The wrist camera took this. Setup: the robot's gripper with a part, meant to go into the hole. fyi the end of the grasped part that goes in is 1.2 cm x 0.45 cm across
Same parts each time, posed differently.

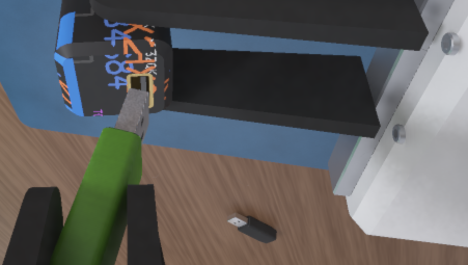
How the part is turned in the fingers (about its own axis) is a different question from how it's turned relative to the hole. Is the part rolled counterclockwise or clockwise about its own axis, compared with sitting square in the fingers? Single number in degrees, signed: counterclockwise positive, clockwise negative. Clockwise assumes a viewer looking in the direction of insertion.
0
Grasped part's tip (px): (139, 106)
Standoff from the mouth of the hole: 12.1 mm

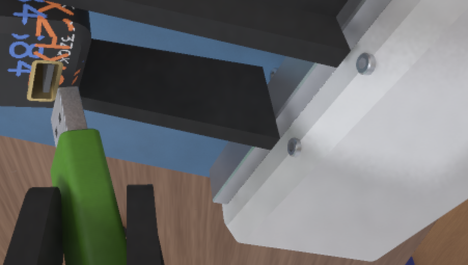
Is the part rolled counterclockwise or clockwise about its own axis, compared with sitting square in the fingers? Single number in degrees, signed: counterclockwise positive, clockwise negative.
-16
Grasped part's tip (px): (63, 102)
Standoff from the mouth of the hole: 2.6 mm
